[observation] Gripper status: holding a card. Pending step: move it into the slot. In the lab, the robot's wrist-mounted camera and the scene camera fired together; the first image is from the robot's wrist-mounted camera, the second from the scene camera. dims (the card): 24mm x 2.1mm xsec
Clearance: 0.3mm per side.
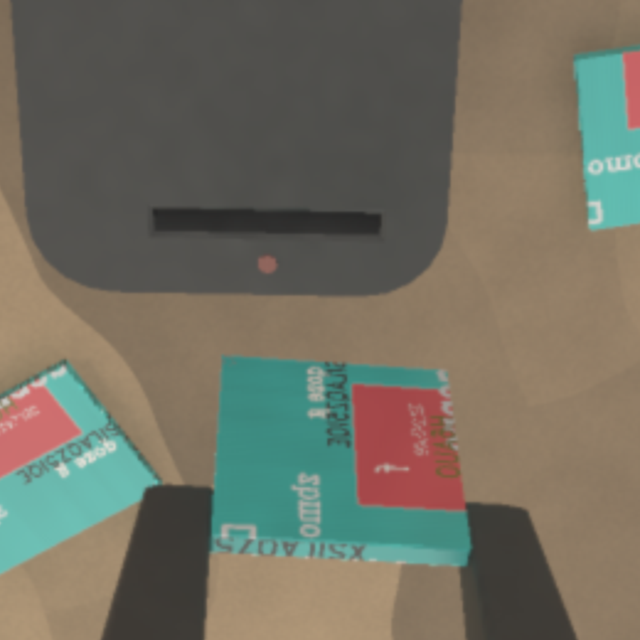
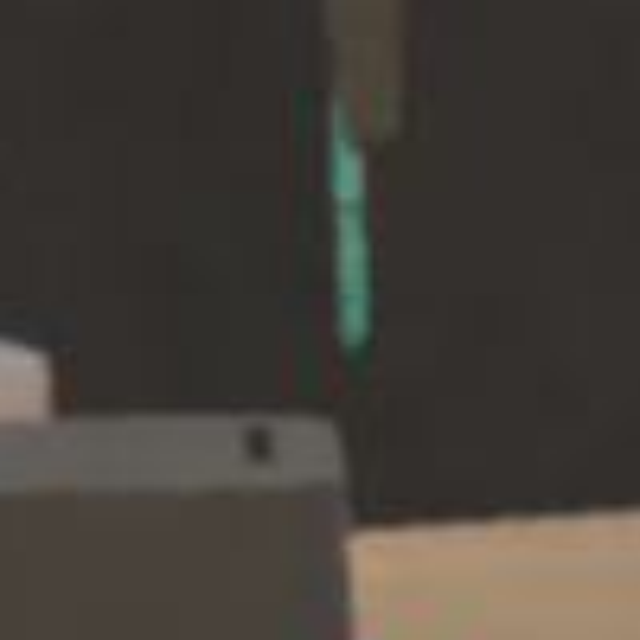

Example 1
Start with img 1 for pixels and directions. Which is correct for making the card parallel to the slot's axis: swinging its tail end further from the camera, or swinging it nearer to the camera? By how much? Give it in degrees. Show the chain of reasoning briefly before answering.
If it were straight, the card would be seen about 30° from end-on
It's seen about 32° from end-on
Its tail end leans 32 - 30 = 2° further from the camera, so its leading end points nearer to the camera
Final answer: Nearer, 2°
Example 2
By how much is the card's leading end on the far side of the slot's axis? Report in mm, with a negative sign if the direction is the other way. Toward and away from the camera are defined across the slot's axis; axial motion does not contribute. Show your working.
Img 1: leading end at [334, 370], slot at [267, 223]
Img 2: leading end at [354, 327], slot at [258, 444]
Let g be the gap along the axis, d the offset away from img 1's camera, and s the offset to the right in img 1
s ≈ 7.0 mm
In img 1 it looks 15.2 mm out along the axis: 0.43 g + 0.9 d - 0.04 s = 15.2
In img 2 it looks 12.8 mm out along the axis: 0.98 g + 0.01 d + 0.17 s = 12.8
Solving: g = 11.7 mm, d = 11.6 mm
Final answer: 11.6
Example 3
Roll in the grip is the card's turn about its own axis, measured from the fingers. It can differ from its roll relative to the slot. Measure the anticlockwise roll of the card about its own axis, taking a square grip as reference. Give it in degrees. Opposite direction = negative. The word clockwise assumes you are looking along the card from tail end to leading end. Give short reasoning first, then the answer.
Across its leading end, its midline runs from [221, 362] to [445, 377]
Square in the fingers, that would run from [221, 362] to [445, 377]
So it's rolled about 0°
Final answer: 0
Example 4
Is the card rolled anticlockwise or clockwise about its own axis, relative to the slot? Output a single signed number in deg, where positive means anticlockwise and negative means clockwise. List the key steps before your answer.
Across its leading end, its midline runs from [221, 362] to [445, 377]
Matched to the slot, that would run from [221, 368] to [446, 371]
So it's rolled about 4° clockwise
Final answer: -4
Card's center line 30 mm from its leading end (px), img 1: [340, 538]
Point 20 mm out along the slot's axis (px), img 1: [265, 311]
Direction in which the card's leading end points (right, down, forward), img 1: [-0.06, -0.57, 0.82]
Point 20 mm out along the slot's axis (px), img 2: [246, 266]
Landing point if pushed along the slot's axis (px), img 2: [360, 430]
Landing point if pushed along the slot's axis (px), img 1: [332, 317]
